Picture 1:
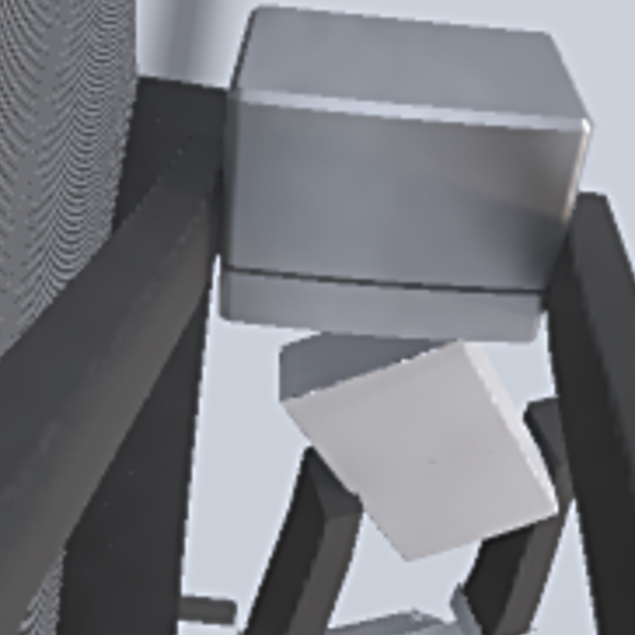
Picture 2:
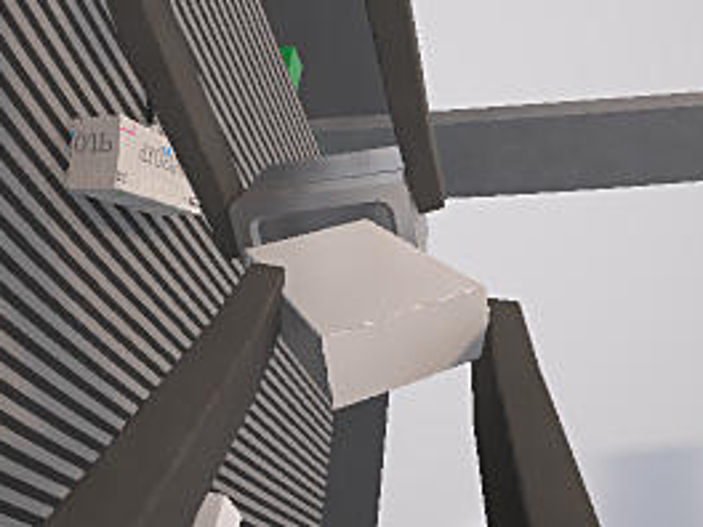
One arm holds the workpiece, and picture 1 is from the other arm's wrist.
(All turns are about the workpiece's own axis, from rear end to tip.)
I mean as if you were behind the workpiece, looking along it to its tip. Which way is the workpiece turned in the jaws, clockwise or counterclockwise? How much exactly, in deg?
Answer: Counterclockwise, 17 deg

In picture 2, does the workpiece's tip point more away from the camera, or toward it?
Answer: Away

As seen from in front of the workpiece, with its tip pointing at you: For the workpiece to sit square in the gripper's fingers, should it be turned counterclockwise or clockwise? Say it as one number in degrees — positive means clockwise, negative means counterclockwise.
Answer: -17

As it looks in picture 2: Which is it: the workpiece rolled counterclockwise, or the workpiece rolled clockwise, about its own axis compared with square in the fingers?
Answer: Counterclockwise
